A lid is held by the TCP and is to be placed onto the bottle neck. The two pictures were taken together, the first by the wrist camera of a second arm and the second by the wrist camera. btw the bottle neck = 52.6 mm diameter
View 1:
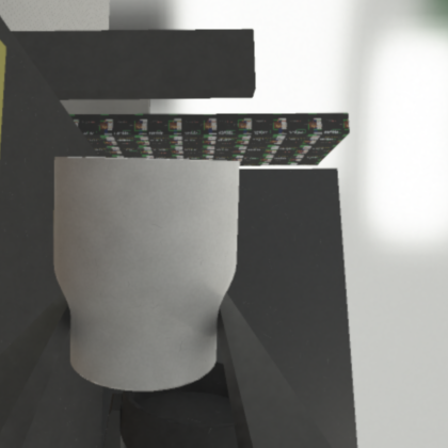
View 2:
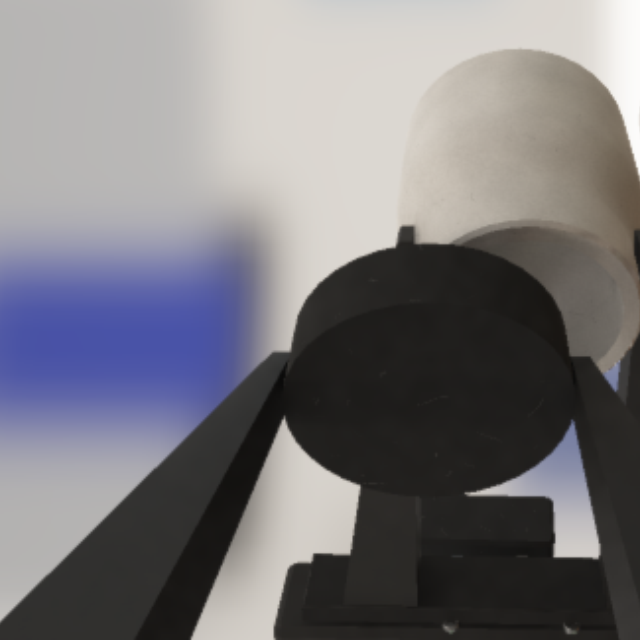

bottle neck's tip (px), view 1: (143,357)
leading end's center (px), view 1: (199,387)
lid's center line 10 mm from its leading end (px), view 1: (198,413)
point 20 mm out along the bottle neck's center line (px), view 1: (142,410)
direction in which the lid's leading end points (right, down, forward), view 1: [0.06, -1.00, -0.01]
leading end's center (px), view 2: (430,346)
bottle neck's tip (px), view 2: (527,317)
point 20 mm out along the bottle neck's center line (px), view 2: (531,384)
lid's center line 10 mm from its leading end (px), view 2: (430,383)
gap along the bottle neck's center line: 12.3 mm
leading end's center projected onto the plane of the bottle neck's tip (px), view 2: (433,306)
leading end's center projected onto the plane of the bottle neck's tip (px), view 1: (200,354)
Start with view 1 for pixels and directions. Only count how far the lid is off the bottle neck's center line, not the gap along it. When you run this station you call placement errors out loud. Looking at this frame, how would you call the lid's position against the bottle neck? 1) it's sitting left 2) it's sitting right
2
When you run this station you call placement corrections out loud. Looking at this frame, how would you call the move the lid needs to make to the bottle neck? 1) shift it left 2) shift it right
1
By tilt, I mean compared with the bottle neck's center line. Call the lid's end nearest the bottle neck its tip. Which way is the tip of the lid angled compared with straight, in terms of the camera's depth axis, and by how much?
Away from the camera, 3°
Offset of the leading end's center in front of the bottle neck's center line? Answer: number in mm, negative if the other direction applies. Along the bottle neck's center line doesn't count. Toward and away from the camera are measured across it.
-3.1
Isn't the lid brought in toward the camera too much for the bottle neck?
No
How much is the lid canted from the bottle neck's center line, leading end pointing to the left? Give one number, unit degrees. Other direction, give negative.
-2
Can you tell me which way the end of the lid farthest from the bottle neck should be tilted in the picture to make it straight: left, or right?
Right
